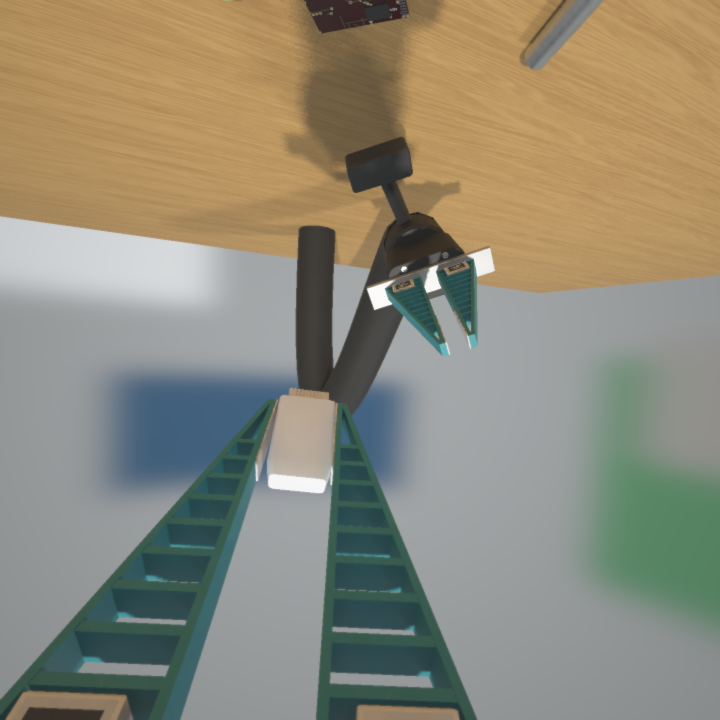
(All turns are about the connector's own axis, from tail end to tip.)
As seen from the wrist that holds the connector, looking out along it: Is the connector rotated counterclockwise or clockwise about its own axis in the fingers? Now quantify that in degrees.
Clockwise, 6 deg
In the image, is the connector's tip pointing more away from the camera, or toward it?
Away
